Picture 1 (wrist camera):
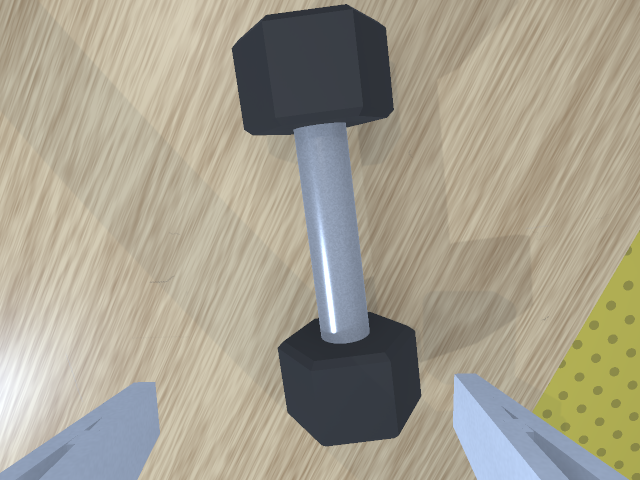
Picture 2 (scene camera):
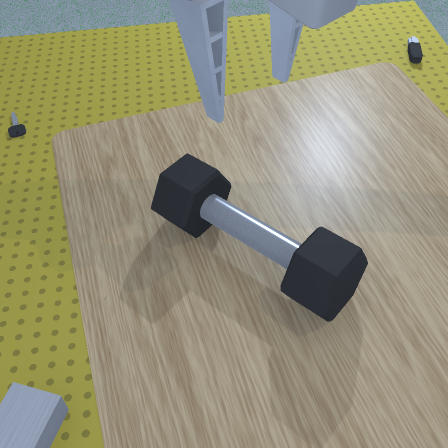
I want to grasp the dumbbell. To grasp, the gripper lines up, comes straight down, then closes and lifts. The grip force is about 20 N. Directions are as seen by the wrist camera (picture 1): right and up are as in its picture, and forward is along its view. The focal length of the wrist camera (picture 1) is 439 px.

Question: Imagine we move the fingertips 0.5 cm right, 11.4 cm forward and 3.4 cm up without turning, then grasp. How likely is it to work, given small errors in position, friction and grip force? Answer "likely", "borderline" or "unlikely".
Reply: borderline
